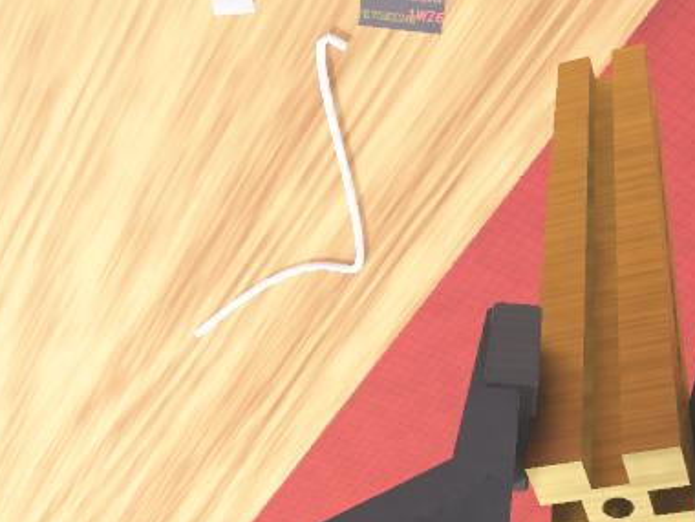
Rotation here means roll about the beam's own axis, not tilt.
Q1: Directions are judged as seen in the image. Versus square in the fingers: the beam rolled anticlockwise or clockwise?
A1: Anticlockwise
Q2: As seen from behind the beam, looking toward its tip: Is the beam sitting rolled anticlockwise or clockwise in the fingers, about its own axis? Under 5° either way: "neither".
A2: Anticlockwise
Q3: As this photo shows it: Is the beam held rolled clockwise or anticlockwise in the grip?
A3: Anticlockwise
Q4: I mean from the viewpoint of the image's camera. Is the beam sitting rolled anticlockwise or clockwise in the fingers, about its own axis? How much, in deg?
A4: Anticlockwise, 20°
